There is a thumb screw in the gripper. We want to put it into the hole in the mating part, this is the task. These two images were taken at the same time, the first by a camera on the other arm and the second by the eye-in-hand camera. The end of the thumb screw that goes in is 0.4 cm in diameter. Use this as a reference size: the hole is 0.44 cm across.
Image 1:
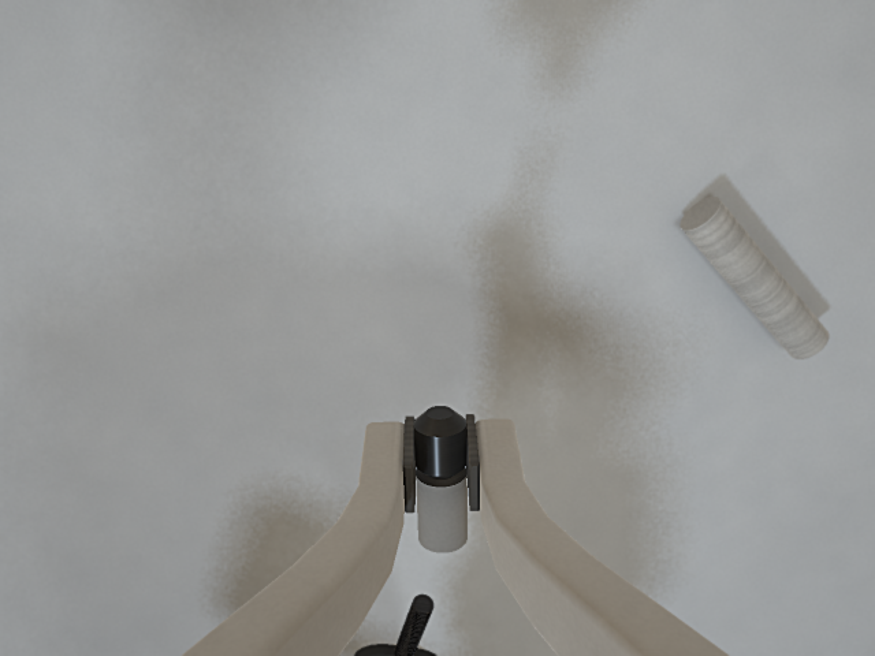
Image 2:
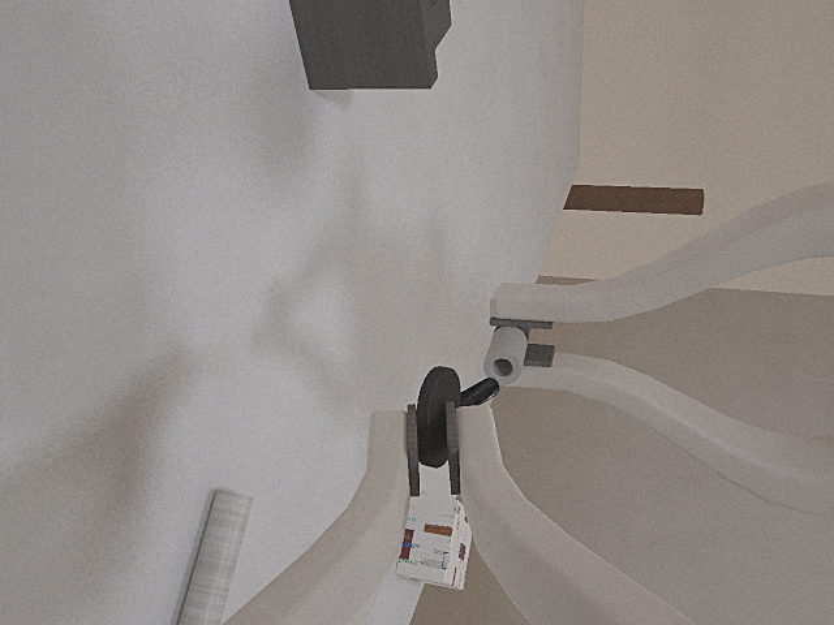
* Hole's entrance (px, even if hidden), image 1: (443, 536)
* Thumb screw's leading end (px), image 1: (423, 603)
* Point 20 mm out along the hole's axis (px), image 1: (445, 627)
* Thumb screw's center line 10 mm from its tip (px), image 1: (411, 633)
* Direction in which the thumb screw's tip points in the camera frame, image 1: [0.23, -0.76, -0.60]
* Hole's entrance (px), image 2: (502, 368)
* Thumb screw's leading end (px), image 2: (491, 386)
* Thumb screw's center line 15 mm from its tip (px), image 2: (458, 405)
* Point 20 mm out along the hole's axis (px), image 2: (488, 417)
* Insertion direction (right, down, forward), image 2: [0.23, -0.41, 0.88]
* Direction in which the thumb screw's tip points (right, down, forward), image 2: [0.48, -0.15, 0.86]
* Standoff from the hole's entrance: 1.44 cm
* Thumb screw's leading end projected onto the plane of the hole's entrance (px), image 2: (500, 353)
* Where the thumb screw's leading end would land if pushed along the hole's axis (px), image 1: (421, 536)
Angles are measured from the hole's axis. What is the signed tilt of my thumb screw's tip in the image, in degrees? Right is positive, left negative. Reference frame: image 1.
14°
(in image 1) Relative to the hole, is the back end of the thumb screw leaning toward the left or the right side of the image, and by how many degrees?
Toward the left side, 14 degrees
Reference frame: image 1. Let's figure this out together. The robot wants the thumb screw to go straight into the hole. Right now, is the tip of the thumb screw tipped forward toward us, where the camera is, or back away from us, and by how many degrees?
Forward toward us, 16 degrees.
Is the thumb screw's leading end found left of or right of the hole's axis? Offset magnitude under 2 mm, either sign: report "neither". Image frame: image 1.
Left
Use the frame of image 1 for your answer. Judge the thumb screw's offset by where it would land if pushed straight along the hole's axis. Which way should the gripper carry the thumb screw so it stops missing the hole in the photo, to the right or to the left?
It should carry it to the right.
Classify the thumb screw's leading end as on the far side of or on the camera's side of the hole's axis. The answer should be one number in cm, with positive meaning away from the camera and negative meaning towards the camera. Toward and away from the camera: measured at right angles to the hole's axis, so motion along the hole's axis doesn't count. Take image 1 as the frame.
0.03
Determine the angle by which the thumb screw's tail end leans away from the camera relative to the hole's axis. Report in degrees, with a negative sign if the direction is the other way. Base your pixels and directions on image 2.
-11
